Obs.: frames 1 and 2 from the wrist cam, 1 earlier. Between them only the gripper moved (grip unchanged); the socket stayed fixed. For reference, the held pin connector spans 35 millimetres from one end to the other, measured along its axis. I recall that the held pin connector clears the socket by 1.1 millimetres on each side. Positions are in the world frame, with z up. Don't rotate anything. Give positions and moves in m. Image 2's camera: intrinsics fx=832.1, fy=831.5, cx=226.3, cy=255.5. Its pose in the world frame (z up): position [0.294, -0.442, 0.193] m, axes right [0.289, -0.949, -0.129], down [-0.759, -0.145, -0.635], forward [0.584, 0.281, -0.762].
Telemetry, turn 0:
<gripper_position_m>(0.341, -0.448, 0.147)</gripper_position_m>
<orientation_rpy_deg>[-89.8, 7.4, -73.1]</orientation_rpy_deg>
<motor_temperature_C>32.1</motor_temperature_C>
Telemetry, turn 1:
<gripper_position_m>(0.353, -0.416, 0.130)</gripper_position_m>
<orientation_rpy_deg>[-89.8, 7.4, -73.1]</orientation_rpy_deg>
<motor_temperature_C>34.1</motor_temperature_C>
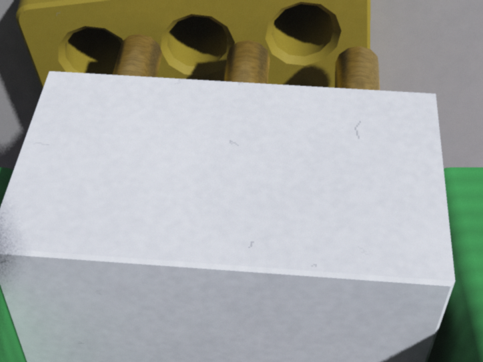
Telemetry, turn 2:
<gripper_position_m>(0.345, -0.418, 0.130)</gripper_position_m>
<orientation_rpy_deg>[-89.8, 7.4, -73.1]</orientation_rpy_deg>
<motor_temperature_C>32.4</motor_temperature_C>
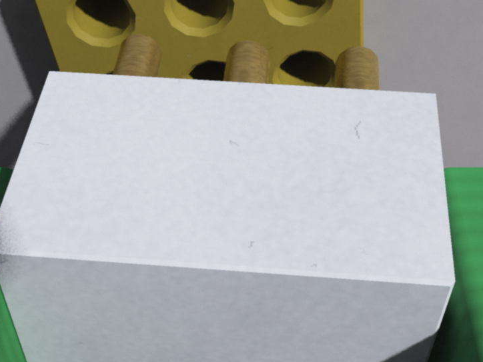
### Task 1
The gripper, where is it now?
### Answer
(0.345, -0.418, 0.130)
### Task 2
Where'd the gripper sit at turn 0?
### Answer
(0.341, -0.448, 0.147)
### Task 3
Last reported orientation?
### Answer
[-89.8, 7.4, -73.1]
